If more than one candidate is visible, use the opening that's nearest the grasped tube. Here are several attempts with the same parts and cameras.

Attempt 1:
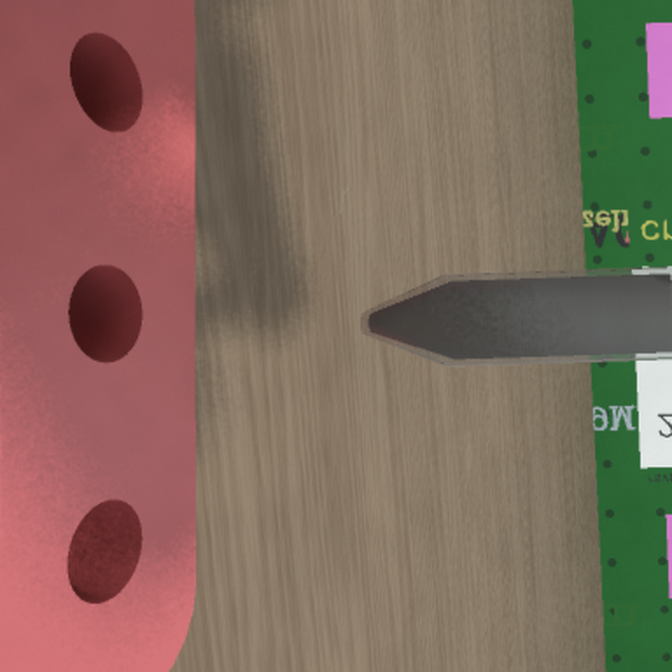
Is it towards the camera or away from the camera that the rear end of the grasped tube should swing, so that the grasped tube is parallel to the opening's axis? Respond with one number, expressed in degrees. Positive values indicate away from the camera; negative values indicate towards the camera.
0.0
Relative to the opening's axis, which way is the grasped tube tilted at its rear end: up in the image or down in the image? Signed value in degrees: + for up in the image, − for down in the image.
0.0
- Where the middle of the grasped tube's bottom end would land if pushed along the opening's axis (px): (91, 332)

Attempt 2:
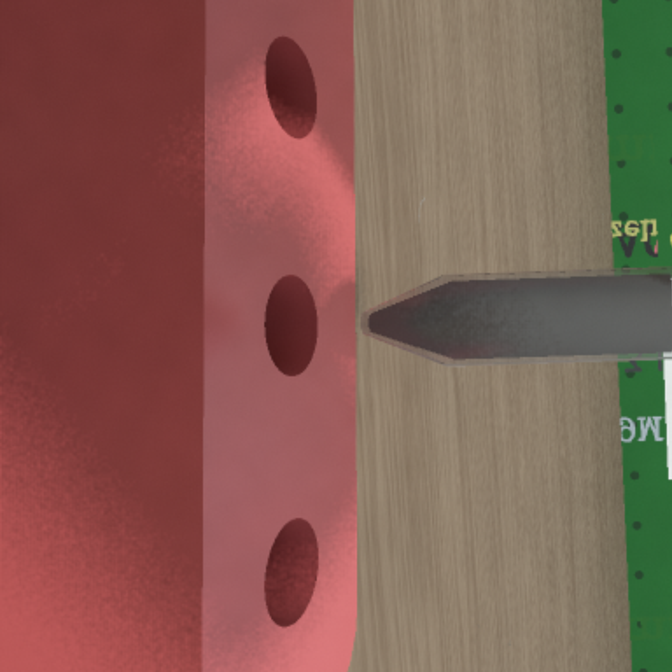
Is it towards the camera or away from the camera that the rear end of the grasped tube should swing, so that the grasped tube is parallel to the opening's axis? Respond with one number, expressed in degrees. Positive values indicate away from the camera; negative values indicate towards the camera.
0.0
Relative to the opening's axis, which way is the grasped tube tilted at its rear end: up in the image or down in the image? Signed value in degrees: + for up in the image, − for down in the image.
0.0
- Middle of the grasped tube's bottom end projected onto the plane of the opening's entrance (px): (292, 325)
